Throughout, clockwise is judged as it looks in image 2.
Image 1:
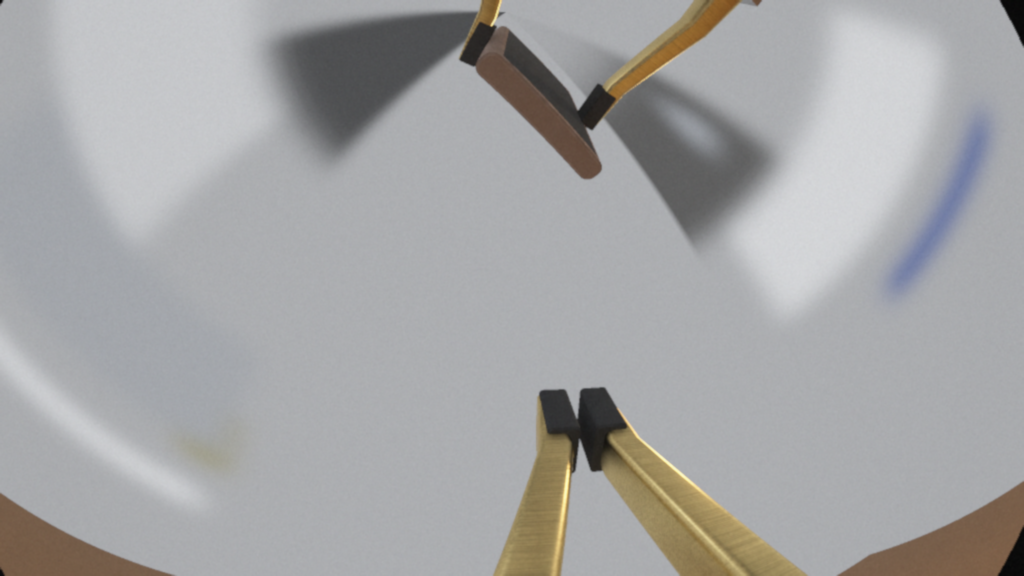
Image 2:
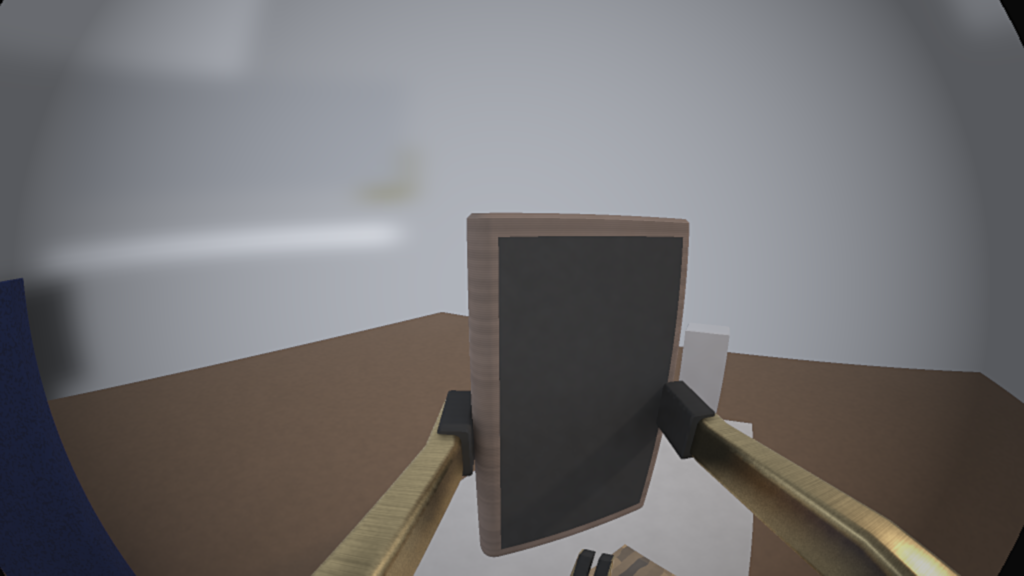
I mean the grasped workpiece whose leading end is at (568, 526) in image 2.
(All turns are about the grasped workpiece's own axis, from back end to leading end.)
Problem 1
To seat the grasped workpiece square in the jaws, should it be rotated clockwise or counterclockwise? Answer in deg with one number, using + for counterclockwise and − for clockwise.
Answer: -18
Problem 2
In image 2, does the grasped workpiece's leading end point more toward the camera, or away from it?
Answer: Away
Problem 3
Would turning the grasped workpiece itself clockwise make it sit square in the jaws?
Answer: Yes
